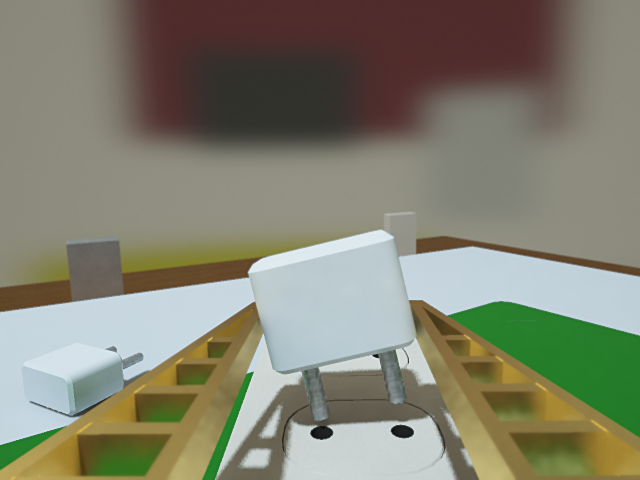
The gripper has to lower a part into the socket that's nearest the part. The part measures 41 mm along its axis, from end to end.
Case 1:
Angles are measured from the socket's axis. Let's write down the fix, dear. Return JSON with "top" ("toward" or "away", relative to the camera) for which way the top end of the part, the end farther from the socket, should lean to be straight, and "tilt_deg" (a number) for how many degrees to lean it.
{"top": "toward", "tilt_deg": 4}
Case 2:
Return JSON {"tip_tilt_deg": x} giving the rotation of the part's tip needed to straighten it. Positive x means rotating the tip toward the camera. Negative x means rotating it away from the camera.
{"tip_tilt_deg": -4}
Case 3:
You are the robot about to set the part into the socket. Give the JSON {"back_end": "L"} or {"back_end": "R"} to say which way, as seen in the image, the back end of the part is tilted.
{"back_end": "L"}
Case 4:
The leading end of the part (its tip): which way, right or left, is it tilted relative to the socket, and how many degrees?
Right, 13°
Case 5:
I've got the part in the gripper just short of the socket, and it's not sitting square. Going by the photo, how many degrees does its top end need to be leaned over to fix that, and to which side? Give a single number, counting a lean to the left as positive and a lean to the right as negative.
-13°
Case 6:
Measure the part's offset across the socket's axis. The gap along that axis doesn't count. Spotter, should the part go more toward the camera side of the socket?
Yes
